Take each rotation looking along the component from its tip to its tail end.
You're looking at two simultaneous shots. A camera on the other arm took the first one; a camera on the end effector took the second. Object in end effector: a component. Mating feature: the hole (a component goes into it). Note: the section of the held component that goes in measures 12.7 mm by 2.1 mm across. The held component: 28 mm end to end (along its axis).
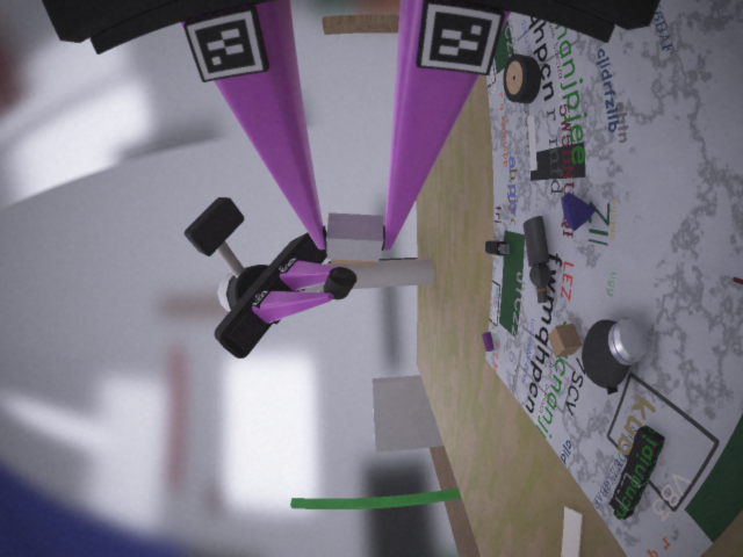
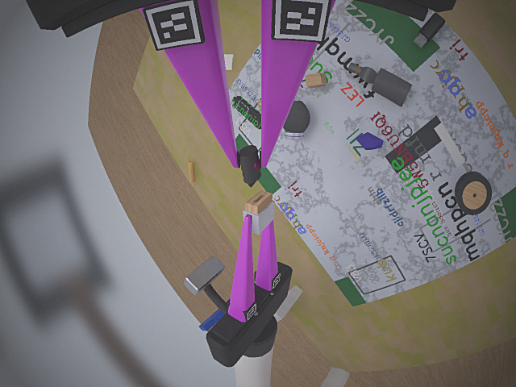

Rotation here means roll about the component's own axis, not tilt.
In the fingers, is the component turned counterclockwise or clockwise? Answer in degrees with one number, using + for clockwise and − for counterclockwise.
-28
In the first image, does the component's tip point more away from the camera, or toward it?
Toward
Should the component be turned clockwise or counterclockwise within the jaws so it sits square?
Clockwise
